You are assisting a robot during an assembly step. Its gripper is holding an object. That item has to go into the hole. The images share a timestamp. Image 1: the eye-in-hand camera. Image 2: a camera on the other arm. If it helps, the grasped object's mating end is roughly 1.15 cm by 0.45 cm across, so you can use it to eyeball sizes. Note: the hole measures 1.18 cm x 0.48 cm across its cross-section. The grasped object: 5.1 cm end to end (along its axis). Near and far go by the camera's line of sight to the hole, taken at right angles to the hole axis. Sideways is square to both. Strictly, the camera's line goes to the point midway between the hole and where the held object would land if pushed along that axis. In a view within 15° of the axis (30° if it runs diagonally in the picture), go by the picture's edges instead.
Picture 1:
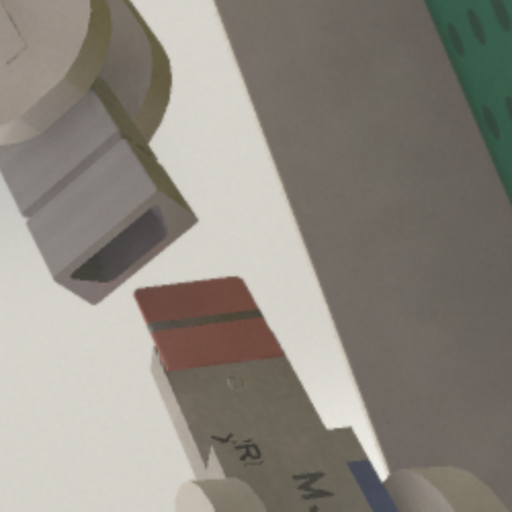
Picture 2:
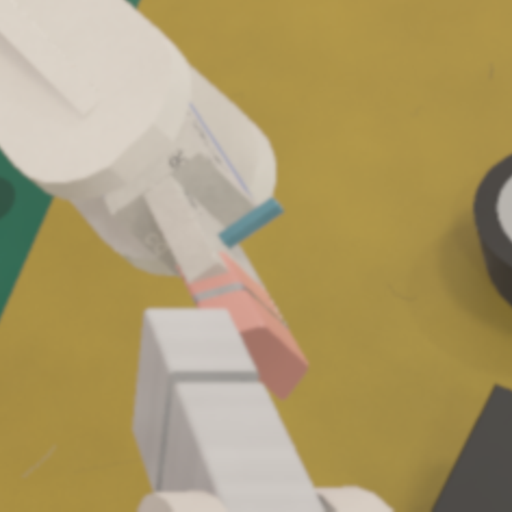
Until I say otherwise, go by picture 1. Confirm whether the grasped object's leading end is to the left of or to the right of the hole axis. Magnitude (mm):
2.8 mm right
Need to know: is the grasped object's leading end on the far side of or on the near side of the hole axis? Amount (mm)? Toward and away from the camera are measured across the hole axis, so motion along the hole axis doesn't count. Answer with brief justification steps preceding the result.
Picture 1: tip at [185, 296], hole at [125, 249]
Picture 2: tip at [268, 359], hole at [179, 372]
Let g be the gap along the axis, d the offset away from picture 1's camera, and s the offset to the right in picture 1
s ≈ 2.8 mm
In picture 1 it looks 6.7 mm out along the axis: 0.79 g + 0.62 d - 0.01 s = 6.7
In picture 2 it looks 7.9 mm across the axis (right is positive): 1.0 d - 0.09 s = 7.9
Solving: g = 2.1 mm, d = 8.2 mm
=> 8.2 mm to the far side
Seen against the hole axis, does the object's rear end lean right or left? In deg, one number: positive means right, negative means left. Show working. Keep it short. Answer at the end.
Tip at [185, 296]
20 mm back along its center line: [268, 469]
If it were straight, that would be at [288, 466]
The difference has a component of 18.7 px left
At about 11.4 px/mm, that's 18.7 / 11.4 = 1.6 mm
Its rear end leans asin(1.6 / 20) = 5° that way, so its tip points right
=> -5
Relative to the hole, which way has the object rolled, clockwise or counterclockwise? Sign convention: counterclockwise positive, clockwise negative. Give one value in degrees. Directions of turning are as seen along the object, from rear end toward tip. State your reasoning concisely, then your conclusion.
Across its tip, its midline runs from [133, 303] to [235, 290]
Matched to the hole, that would run from [144, 325] to [226, 267]
So it's rolled about 42° clockwise
=> -42
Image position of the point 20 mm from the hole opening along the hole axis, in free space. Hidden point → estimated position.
[221, 416]
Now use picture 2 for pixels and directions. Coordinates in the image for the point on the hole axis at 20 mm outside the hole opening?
[126, 240]
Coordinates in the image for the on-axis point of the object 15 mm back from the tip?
[208, 251]
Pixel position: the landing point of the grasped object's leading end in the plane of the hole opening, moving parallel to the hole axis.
[276, 375]
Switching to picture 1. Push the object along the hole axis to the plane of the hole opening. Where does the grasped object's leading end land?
[175, 281]
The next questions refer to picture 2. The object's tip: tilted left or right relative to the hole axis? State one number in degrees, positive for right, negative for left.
+2
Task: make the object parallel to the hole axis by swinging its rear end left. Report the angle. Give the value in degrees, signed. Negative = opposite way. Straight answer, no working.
-2
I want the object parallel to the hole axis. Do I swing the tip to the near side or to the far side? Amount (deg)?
5° to the near side
